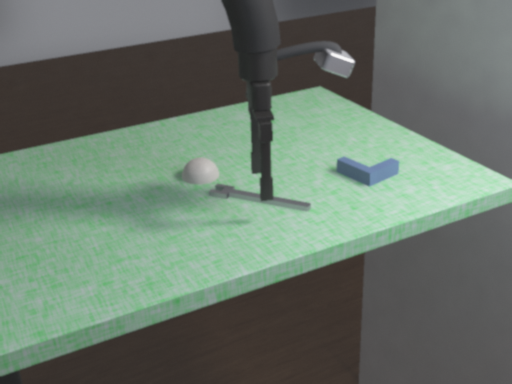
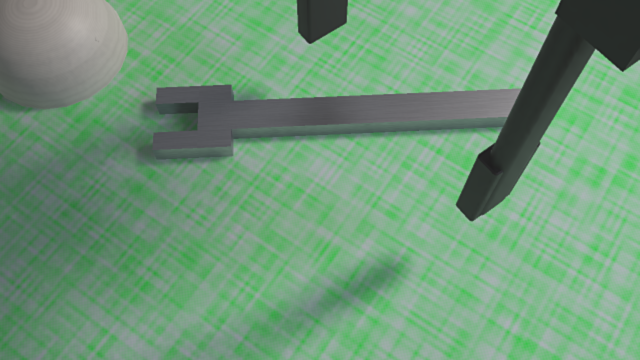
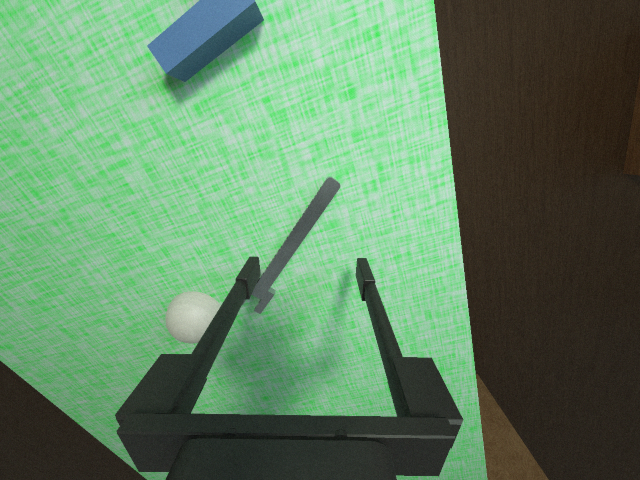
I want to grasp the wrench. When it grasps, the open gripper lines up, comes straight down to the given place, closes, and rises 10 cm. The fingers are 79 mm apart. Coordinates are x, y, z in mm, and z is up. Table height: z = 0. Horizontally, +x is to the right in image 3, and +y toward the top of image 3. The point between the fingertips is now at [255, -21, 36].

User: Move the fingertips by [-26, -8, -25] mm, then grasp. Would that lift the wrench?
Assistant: No

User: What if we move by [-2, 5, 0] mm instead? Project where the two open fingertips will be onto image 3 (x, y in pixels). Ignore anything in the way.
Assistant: [256, 260] and [353, 261]

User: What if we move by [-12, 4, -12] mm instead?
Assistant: [249, 255] and [341, 256]
